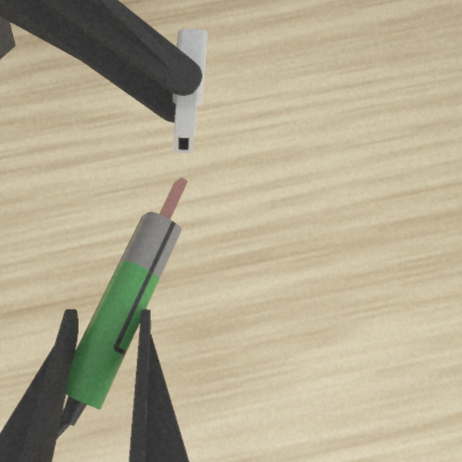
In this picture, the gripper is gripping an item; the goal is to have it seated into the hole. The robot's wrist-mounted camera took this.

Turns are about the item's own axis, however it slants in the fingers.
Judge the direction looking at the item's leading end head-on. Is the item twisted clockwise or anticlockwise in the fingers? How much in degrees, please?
Anticlockwise, 24.0°
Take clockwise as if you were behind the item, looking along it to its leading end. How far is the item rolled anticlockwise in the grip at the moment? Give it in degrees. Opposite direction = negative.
-24.0
